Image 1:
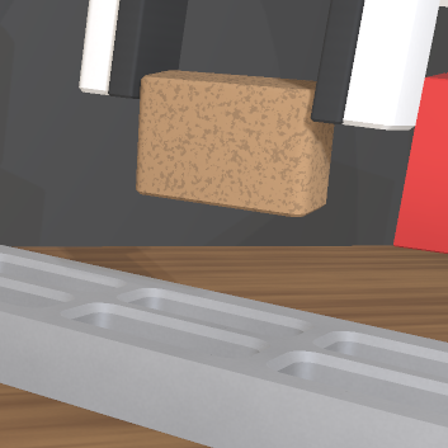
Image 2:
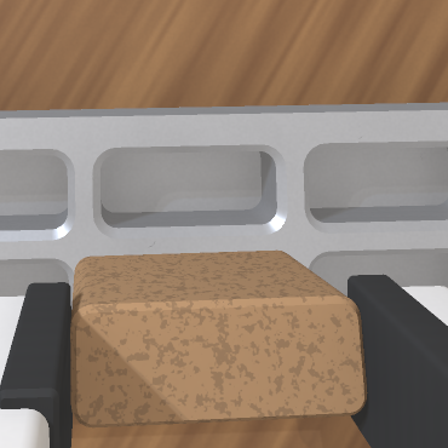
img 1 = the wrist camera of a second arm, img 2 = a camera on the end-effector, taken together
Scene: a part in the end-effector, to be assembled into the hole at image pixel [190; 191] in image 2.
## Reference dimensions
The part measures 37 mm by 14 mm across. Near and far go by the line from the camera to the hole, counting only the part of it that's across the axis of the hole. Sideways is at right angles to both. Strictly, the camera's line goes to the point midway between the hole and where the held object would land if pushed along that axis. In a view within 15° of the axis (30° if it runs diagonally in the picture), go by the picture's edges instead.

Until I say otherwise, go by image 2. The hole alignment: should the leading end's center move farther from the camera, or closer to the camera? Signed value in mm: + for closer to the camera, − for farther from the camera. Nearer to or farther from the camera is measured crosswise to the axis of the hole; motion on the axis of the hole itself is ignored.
7
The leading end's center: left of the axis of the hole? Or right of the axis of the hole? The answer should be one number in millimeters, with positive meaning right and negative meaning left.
-10
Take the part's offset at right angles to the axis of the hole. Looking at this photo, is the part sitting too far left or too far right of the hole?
It's sitting too far left.
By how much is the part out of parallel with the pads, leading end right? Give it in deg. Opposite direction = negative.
-1
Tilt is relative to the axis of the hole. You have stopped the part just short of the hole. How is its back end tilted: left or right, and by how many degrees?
Right, 4°
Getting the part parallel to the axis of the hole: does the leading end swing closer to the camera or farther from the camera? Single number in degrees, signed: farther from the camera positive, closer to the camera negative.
-5
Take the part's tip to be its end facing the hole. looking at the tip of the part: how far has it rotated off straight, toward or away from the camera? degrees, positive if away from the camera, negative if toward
+5°
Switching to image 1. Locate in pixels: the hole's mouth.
(162, 328)
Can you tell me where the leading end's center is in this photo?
(227, 199)
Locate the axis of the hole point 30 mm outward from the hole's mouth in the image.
(180, 182)
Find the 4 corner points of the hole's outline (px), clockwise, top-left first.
(61, 314), (101, 303), (267, 343), (233, 358)
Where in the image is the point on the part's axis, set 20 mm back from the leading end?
(235, 99)
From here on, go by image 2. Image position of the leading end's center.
(185, 296)
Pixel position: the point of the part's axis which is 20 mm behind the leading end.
(213, 349)
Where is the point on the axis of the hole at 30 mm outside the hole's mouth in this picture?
(222, 239)
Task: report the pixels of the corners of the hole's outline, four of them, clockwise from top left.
(100, 155), (278, 152), (280, 226), (101, 231)
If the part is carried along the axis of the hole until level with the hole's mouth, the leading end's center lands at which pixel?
(164, 240)
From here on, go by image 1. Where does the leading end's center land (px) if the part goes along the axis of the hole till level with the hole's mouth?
(210, 326)
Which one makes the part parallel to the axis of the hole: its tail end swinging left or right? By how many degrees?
Right, 4°
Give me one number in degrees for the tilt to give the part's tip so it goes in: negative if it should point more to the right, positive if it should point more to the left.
+4°
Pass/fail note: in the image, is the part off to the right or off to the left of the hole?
Off to the right
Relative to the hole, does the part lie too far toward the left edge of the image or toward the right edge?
It lies too far toward the right edge.
